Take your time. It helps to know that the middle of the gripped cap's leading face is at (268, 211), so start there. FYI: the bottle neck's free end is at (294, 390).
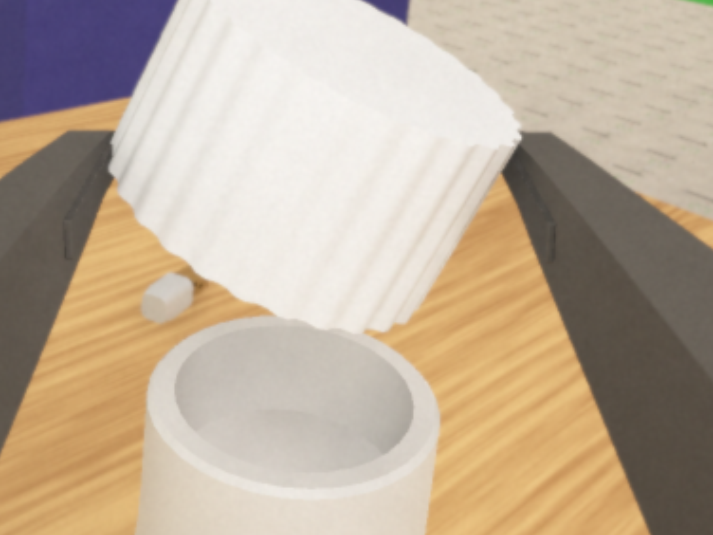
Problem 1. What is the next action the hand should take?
Tilt the gripped cap's upper end 21° left and 2° away from the camera, pivoting on its leading end. Shift the gripped cap 6 mm right. Then push it straight on.
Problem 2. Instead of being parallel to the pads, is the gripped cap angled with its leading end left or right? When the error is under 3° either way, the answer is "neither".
Left
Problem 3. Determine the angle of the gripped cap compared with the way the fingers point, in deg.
87°
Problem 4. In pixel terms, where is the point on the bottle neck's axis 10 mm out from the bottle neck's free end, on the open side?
(300, 329)
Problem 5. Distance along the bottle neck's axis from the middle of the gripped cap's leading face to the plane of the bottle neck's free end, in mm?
28 mm
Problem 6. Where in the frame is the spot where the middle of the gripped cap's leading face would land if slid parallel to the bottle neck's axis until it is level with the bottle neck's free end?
(252, 386)
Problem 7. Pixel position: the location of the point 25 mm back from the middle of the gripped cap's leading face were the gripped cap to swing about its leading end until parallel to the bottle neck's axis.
(284, 41)
